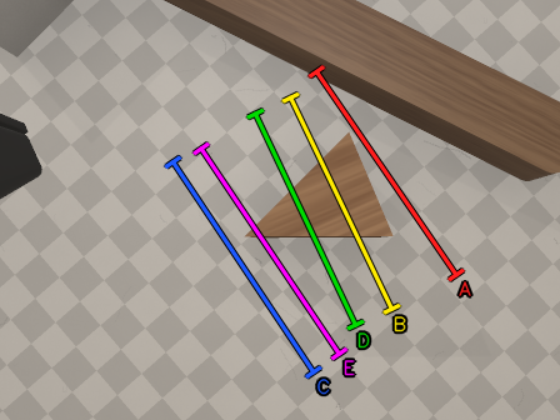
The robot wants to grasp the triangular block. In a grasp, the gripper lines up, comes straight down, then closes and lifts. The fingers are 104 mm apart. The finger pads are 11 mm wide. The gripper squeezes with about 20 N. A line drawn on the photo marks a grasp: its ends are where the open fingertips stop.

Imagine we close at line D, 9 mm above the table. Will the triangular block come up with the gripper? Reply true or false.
true
